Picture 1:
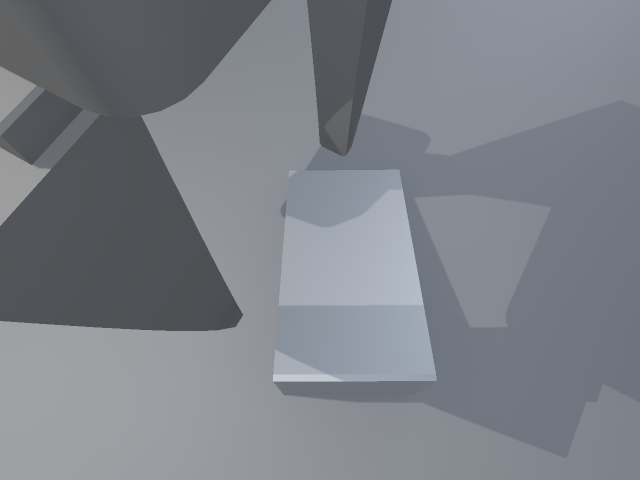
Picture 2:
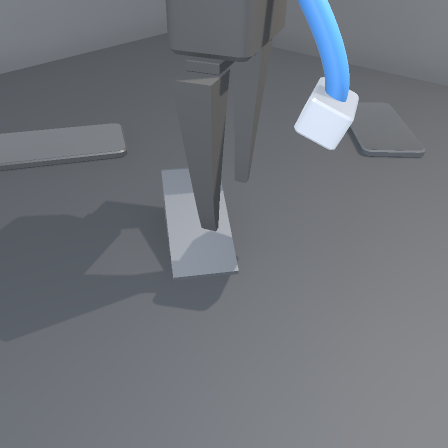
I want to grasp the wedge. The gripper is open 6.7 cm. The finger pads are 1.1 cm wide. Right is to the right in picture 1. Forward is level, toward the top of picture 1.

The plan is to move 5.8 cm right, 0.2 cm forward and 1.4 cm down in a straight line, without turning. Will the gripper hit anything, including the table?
Yes
